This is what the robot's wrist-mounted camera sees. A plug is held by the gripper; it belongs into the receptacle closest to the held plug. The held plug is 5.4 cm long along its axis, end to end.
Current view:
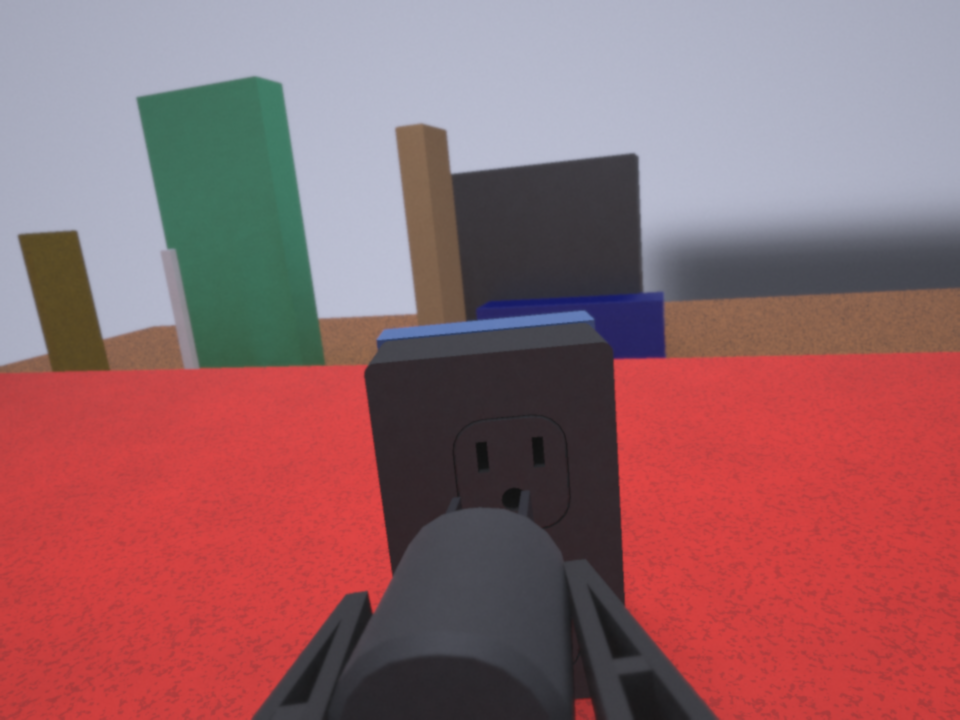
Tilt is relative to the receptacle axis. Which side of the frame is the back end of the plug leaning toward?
Left

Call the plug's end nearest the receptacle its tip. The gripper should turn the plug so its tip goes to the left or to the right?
So the tip goes to the left.

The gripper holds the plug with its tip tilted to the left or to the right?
The tip is tilted to the right.

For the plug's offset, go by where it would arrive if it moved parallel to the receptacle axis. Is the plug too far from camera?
No

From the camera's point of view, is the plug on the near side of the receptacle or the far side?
The near side.

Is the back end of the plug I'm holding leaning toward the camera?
Yes.

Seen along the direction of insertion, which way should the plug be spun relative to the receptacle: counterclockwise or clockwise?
It should be spun clockwise.

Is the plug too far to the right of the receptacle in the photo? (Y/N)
N

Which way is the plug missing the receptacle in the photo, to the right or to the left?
It's missing it to the left.
